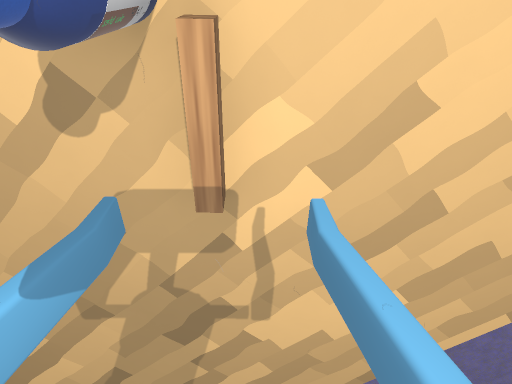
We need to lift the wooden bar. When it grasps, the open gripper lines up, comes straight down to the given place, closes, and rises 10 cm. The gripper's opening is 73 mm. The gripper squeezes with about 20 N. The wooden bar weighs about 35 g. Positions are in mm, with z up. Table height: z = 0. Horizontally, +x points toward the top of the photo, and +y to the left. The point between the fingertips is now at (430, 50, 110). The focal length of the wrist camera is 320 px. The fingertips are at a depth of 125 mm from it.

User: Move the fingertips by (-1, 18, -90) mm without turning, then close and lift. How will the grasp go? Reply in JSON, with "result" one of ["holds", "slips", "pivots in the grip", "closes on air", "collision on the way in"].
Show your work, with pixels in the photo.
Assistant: Open fingertips: (142, 130) and (259, 131)
Their height above the table: 21 mm
Way in: clear.
The fingers overlap it by 3 mm from their tips.
Width at the pads: 19 mm
Once gripped, the pads press on it head-on.
Weight: about 35 g
Center of mass: (205, 125), 1 mm horizontally from the middle of where it's gripped
The pads can hold that.
Answer: {"result": "holds"}
